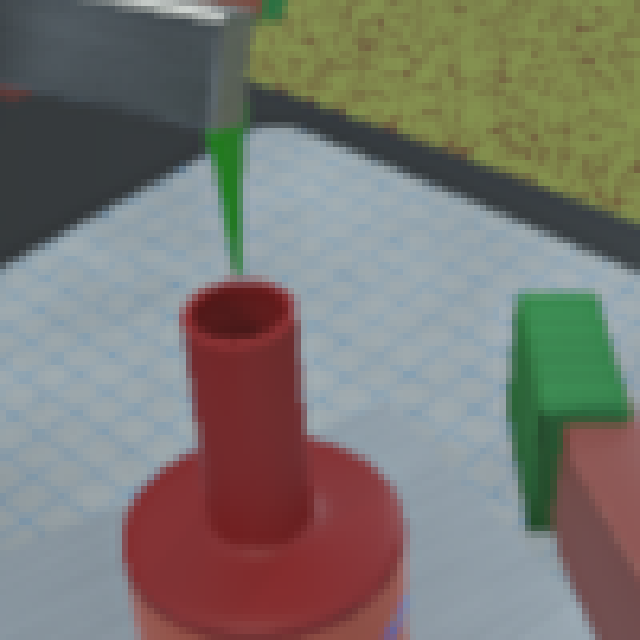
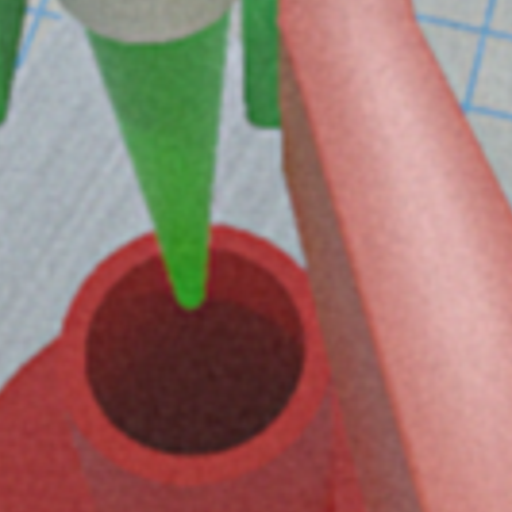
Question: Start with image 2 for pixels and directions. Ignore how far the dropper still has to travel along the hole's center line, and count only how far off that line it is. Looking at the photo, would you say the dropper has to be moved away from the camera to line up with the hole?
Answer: No
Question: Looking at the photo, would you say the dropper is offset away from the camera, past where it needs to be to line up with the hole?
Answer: Yes
